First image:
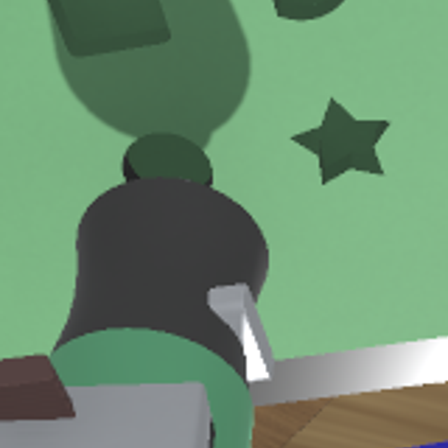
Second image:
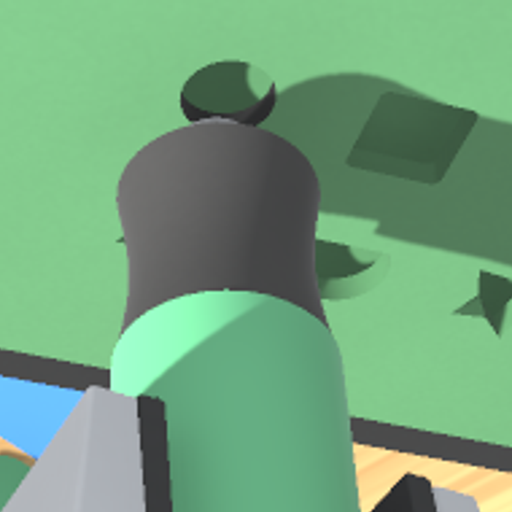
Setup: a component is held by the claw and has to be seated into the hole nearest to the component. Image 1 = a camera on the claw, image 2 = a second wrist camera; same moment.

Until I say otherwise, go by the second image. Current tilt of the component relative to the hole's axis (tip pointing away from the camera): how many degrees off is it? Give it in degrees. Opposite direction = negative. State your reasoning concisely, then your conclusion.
Tip at (215, 149)
30 mm back along its center line: (229, 441)
If it were straight, that would be at (249, 446)
The difference has a component of 6.4 px nearer to the camera
At about 9.23 px/mm, that's 6.4 / 9.23 = 0.7 mm
Its back end leans asin(0.7 / 30) = 1° that way, so its tip points further from the camera
So: 1
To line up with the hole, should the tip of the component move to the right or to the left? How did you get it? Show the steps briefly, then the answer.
Tip at (215, 149), hole at (228, 97)
Gap along the axis ≈ 4.9 mm
Pushed straight in, it lands at (211, 109)
Its miss has a component of 18.4 px to the left
Scale that way ≈ 11.85 px/mm
Offset = 18.4 / 11.85 = 1.6 mm
So: right
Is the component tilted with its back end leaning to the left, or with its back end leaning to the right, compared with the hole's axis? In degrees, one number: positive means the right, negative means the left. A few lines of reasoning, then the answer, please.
Tip at (215, 149)
30 mm back along its center line: (229, 441)
If it were straight, that would be at (249, 446)
The difference has a component of 18.9 px to the left
At about 14.66 px/mm, that's 18.9 / 14.66 = 1.3 mm
Its back end leans asin(1.3 / 30) = 2° that way, so its tip points to the right
So: -2
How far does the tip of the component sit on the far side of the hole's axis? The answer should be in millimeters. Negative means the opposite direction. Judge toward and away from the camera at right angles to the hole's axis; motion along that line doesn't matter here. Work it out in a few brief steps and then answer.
The second image: tip at (215, 149), hole at (228, 97)
The first image: tip at (181, 209), hole at (167, 171)
Let g be the gap along the axis, d the offset away from the second image's camera, and s the offset to the right in the second image
s ≈ -1.6 mm
In the second image it looks 4.1 mm out along the axis: 0.66 g + 0.75 d + 0.01 s = 4.1
In the first image it looks 2.9 mm out along the axis: 0.58 g - 0.66 d - 0.48 s = 2.9
Solving: g = 5.0 mm, d = 1.1 mm
So: 1.1
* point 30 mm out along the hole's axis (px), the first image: (112, 402)
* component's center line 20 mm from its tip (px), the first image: (151, 371)
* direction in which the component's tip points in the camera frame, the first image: [0.00, -0.74, 0.67]
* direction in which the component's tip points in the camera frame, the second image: [0.04, -0.59, 0.80]
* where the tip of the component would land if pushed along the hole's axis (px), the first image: (188, 177)
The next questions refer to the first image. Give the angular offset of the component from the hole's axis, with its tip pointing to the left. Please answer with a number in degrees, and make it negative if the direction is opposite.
1
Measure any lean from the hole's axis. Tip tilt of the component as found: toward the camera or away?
As found, the tip is tilted 3° toward the camera.
